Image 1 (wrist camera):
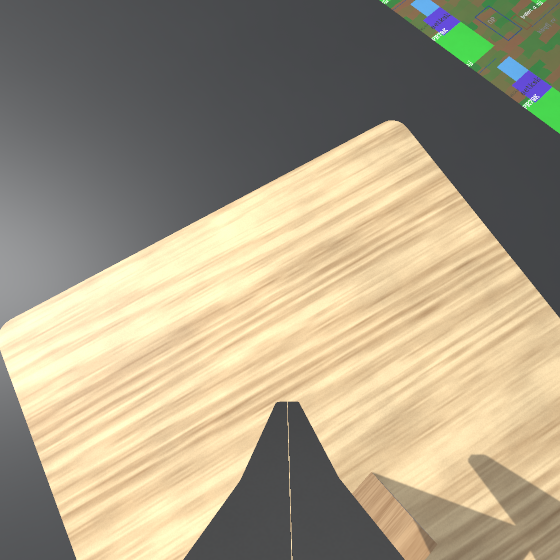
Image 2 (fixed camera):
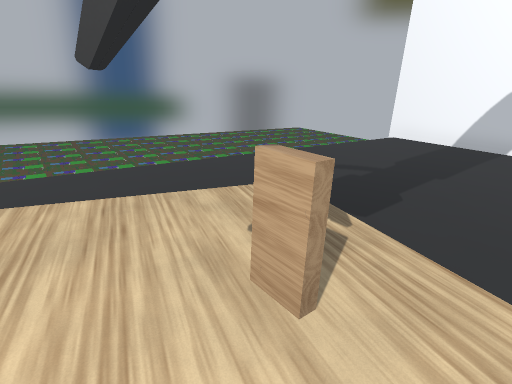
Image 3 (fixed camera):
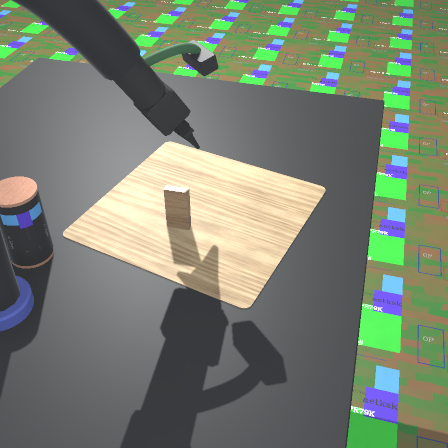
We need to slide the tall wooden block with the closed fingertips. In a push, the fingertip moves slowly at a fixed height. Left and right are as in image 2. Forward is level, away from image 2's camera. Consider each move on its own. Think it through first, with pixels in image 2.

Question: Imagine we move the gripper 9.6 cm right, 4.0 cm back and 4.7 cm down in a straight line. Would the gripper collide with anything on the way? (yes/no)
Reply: Path of the gripper's tip: [89, 65] to [449, 291]
Height above the table: 10.6 cm to 6.0 cm
Nothing is in the way.
Answer: no

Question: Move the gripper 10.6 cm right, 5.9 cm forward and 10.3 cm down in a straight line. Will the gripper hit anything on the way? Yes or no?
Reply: Path of the gripper's tip: [89, 65] to [342, 265]
Height above the table: 10.6 cm to 0.3 cm
After 7.0 cm, a finger hits the tall wooden block at [279, 152].
Answer: Yes
